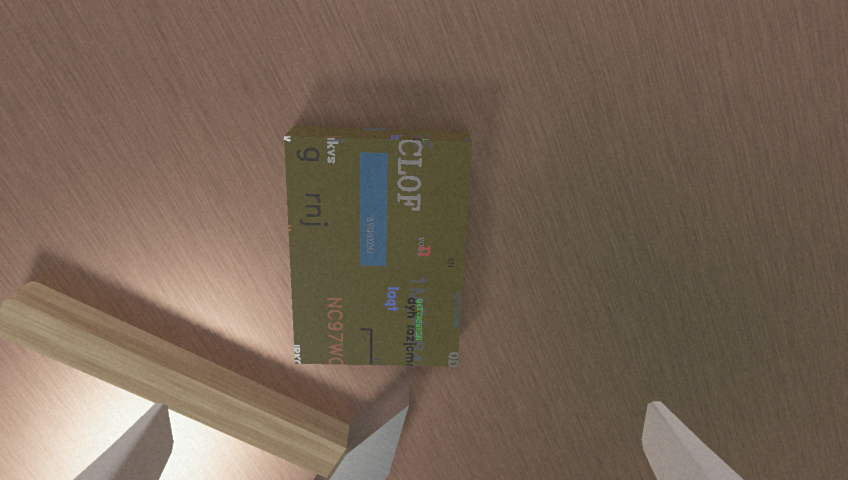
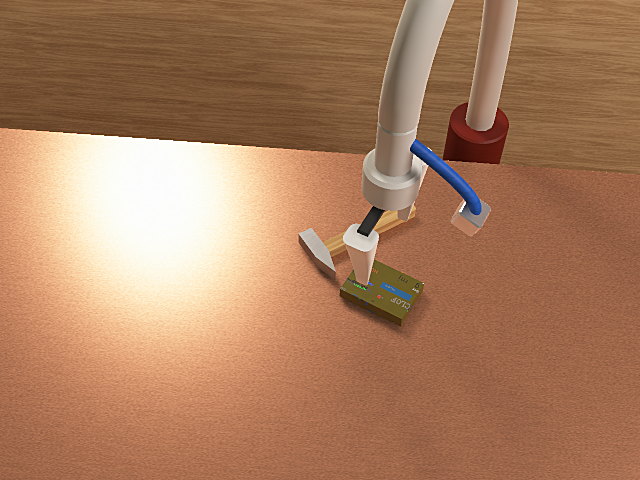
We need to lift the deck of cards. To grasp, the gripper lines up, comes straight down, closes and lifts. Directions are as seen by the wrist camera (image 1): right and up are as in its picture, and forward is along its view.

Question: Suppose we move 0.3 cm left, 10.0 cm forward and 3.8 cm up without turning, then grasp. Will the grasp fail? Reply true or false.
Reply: false

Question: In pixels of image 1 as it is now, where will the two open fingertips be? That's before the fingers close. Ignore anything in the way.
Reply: (268, 250) and (547, 250)

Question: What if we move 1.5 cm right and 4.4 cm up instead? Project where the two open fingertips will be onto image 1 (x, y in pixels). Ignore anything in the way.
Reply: (234, 234) and (706, 235)

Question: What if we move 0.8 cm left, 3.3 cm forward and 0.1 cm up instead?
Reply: (188, 387) and (574, 386)
